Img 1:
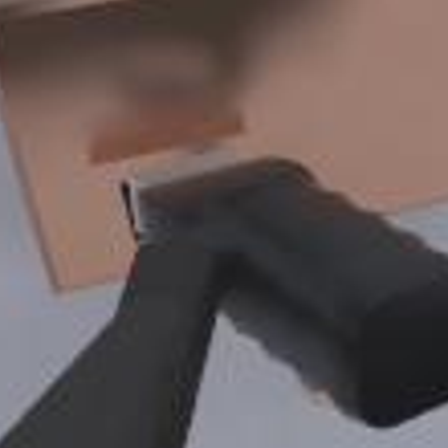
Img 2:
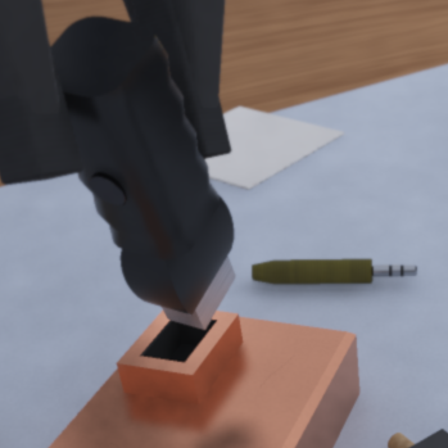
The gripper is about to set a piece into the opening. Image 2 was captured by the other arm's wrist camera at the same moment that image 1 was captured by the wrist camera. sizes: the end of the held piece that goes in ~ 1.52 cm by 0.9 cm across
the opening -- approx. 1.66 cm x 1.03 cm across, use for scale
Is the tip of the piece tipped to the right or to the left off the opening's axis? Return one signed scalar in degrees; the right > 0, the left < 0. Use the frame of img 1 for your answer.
-21
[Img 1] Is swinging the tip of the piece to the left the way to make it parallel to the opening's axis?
no
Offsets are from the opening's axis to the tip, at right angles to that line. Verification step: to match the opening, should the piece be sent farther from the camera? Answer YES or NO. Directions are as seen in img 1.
YES
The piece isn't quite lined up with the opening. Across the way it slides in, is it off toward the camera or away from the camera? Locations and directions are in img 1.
toward
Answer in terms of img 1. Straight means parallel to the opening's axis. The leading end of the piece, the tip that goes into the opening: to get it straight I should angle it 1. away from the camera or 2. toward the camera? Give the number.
2
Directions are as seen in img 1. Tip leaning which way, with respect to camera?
Away from the camera.
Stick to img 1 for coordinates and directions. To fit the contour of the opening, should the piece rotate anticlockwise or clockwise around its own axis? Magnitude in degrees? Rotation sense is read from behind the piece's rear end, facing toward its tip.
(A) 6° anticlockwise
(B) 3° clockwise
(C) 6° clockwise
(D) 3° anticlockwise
A
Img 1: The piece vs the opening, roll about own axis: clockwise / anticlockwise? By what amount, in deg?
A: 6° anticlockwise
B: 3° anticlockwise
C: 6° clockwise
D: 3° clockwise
C
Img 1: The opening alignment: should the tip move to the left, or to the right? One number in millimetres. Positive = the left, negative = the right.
0
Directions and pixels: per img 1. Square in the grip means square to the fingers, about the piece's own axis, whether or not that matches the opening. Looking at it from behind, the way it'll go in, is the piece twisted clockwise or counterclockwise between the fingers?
counterclockwise
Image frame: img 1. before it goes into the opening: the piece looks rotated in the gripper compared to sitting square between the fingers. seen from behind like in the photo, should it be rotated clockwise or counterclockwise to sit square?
clockwise
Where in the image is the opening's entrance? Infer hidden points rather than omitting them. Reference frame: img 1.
[181, 200]
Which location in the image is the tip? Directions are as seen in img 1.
[178, 187]
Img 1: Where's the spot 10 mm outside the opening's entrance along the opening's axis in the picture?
[186, 228]
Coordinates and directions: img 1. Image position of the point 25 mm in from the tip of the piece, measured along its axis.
[256, 238]
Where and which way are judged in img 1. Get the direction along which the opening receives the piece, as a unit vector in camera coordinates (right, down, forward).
[-0.33, -0.37, 0.87]
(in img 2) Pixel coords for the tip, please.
[203, 299]
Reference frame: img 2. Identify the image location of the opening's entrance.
[179, 337]
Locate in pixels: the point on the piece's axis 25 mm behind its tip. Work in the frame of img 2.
[169, 223]
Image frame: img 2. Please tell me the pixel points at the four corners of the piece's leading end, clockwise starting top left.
[201, 270], [234, 278], [205, 329], [170, 320]
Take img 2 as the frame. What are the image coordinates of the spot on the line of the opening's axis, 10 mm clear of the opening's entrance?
[172, 300]
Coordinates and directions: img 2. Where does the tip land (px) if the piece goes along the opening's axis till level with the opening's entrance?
[211, 342]
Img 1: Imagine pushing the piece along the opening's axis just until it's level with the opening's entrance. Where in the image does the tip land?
[172, 156]
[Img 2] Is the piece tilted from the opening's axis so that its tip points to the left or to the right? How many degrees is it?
9° right
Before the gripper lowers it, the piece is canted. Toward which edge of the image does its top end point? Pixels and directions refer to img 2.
Left
